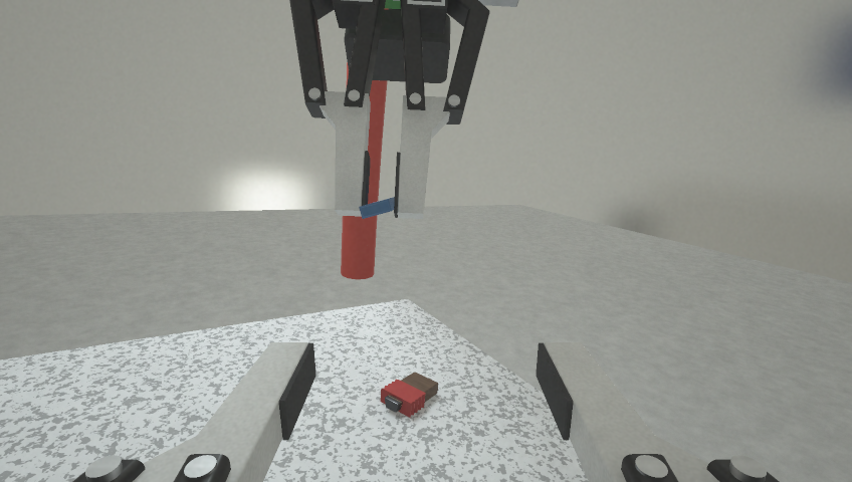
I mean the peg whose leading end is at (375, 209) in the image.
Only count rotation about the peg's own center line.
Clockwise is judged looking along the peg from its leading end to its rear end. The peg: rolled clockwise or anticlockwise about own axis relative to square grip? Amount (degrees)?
18 degrees anticlockwise
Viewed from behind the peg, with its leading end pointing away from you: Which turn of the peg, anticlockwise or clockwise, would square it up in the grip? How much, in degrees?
18 degrees anticlockwise
